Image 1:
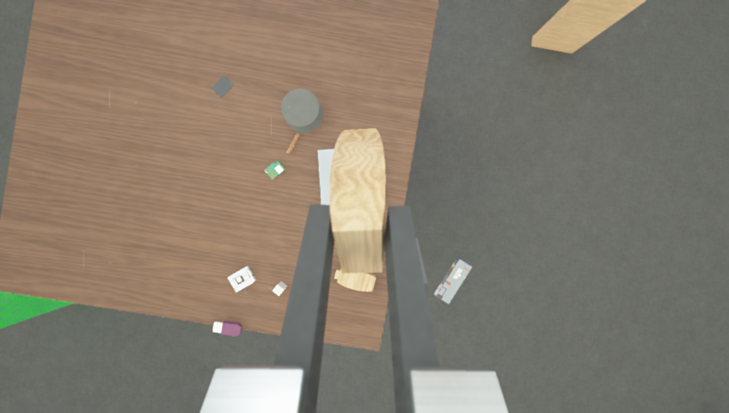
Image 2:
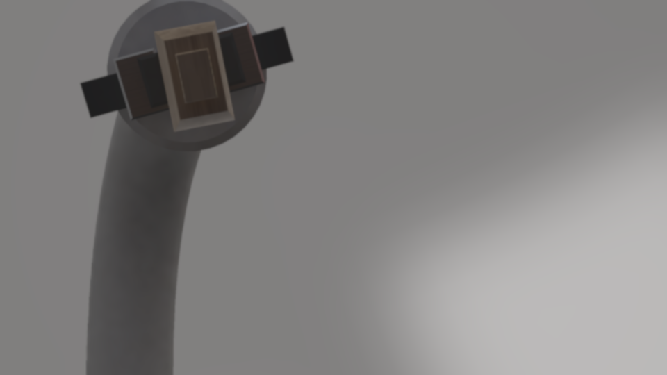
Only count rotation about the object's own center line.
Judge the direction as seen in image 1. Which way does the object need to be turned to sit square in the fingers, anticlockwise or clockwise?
Clockwise
